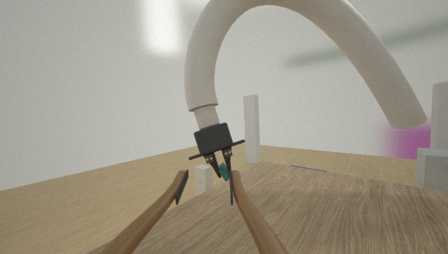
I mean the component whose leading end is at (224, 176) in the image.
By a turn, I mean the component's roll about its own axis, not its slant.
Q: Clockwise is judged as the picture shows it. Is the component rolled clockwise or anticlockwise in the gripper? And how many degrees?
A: Anticlockwise, 16 deg
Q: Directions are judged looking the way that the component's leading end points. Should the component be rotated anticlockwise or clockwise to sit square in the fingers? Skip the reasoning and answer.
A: Anticlockwise
